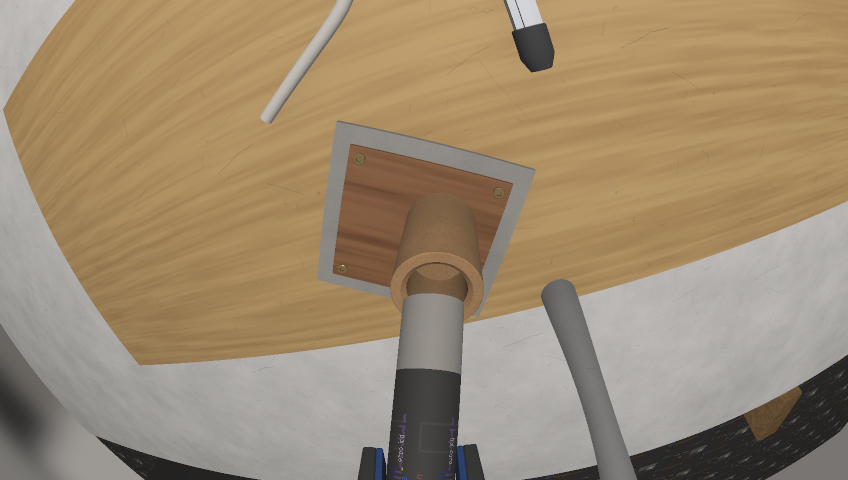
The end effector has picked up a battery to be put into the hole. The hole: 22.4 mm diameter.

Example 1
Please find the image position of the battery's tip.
(433, 303)

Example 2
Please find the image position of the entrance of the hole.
(436, 292)

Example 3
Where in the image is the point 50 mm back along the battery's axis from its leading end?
(422, 451)

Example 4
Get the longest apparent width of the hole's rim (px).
62 px

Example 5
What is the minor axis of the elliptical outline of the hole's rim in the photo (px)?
49 px

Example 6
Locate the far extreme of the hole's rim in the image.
(435, 316)

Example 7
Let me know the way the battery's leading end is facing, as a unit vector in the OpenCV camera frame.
[0.07, -0.86, 0.50]

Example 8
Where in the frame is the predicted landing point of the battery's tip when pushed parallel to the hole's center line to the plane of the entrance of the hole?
(434, 291)

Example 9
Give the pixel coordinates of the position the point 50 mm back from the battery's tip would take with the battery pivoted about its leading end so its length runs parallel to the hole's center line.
(424, 428)

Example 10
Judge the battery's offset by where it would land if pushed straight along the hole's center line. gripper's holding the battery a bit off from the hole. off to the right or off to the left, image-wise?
to the left

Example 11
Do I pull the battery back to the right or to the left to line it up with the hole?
right

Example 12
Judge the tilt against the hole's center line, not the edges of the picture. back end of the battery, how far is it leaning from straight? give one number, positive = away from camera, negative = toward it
+32°

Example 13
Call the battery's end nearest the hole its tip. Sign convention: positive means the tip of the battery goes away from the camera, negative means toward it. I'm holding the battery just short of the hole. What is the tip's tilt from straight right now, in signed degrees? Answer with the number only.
-32
